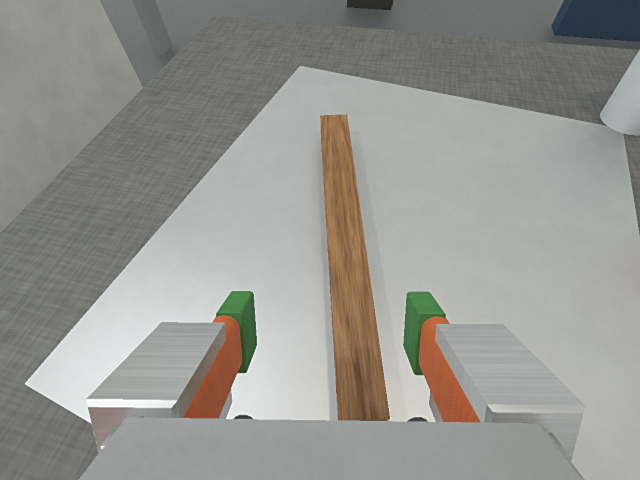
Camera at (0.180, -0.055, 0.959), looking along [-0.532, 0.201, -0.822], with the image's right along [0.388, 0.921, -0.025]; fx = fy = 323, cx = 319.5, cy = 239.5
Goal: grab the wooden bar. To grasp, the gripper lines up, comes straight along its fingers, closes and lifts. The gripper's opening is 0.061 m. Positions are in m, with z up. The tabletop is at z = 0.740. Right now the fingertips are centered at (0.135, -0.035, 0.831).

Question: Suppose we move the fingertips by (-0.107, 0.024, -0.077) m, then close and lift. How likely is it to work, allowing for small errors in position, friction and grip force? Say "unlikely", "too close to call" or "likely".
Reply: unlikely

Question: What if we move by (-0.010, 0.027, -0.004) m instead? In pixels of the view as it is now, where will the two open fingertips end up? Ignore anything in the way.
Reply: (309, 280) and (444, 281)

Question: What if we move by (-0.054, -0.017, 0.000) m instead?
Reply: (191, 236) and (315, 235)

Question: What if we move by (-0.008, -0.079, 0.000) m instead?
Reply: (48, 380) and (208, 382)

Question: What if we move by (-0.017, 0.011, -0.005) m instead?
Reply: (269, 283) and (403, 283)

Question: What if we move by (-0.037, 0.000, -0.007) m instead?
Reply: (237, 257) and (361, 257)

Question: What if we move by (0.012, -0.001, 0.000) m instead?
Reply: (262, 346) and (419, 347)

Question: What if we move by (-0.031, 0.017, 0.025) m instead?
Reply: (262, 214) and (412, 214)

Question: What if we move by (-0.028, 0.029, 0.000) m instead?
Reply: (297, 245) and (426, 244)
